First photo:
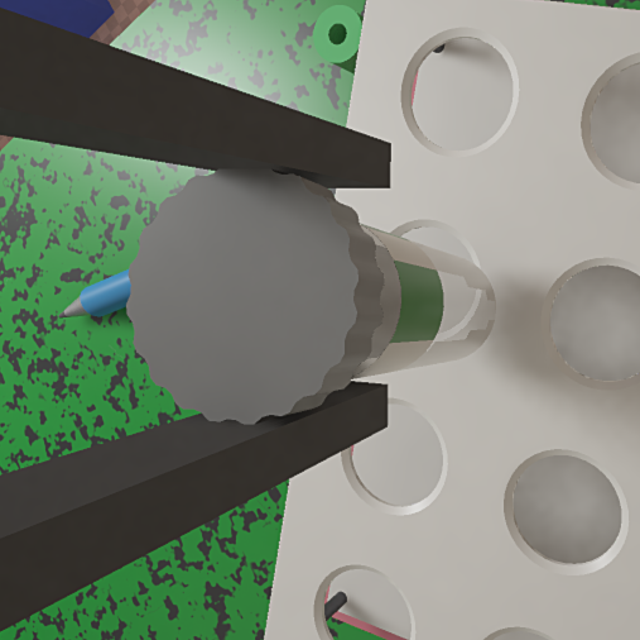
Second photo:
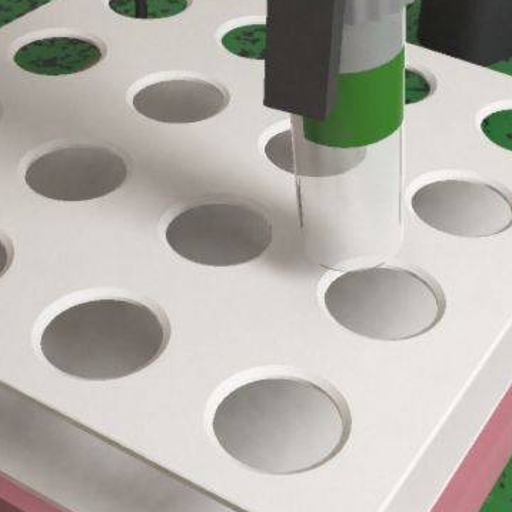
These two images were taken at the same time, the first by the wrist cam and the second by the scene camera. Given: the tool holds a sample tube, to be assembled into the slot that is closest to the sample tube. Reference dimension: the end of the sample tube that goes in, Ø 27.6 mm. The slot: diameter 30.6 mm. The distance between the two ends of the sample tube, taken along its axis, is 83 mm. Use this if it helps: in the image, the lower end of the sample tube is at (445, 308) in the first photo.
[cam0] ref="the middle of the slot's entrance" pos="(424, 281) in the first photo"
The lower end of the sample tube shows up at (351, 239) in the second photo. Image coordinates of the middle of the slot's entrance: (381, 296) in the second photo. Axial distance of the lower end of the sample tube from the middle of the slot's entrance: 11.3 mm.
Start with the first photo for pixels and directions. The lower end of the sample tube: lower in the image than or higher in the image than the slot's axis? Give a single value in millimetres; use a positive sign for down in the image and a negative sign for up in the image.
8.0

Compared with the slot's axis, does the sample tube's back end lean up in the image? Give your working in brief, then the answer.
Tip at (445, 308)
50 mm back along its center line: (356, 301)
If it were straight, that would be at (336, 330)
The difference has a component of 25.5 px up in the image
At about 5.45 px/mm, that's 25.5 / 5.45 = 4.7 mm
Its back end leans asin(4.7 / 50) = 5° that way, so its tip points down in the image
Answer: Yes

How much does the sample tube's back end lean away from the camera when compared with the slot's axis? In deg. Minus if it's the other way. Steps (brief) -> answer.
If it were straight, the sample tube would be seen about 24° from end-on
It's seen about 19° from end-on
Its back end leans 24 - 19 = 5° toward the camera, so its tip points away from the camera
Answer: -5

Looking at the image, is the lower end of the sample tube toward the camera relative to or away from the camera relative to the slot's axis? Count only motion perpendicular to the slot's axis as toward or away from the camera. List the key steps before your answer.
The first photo: tip at (445, 308), slot at (424, 281)
The second photo: tip at (351, 239), slot at (381, 296)
Let g be the gap along the axis, d the offset away from the first photo's camera, and s the offset downward in the first photo
s ≈ 8.0 mm
In the first photo it looks -4.8 mm out along the axis: 0.43 g + 0.9 d - 0.05 s = -4.8
In the second photo it looks 14.2 mm out along the axis: 0.76 g - 0.03 d + 0.65 s = 14.2
Solving: g = 11.4 mm, d = -10.4 mm
Answer: Toward
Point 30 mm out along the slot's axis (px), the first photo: (369, 286)
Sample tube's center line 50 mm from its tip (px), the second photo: (346, 82)
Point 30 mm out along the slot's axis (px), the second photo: (393, 206)
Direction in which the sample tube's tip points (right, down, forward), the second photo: [0.05, 0.72, 0.69]
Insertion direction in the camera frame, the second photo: [-0.06, 0.77, 0.63]
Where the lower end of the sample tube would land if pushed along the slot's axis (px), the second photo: (348, 271)
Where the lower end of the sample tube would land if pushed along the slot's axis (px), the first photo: (462, 304)

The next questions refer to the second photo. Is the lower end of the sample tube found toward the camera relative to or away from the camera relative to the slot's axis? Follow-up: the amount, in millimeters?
Away, 8.7 mm

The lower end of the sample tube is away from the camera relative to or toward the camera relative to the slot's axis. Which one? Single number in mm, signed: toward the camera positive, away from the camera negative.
-8.7
